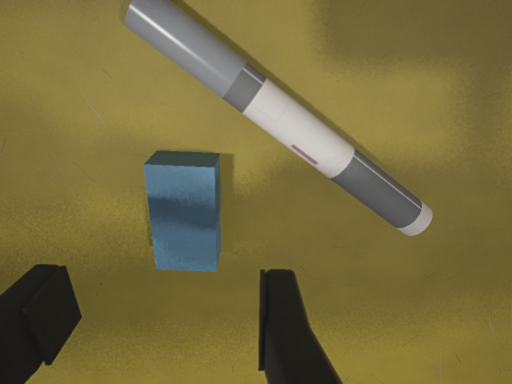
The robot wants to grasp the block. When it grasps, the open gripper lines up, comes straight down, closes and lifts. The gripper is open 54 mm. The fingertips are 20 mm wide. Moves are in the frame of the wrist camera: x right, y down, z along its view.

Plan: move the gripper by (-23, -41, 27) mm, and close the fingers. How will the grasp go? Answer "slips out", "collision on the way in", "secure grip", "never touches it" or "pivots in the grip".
never touches it
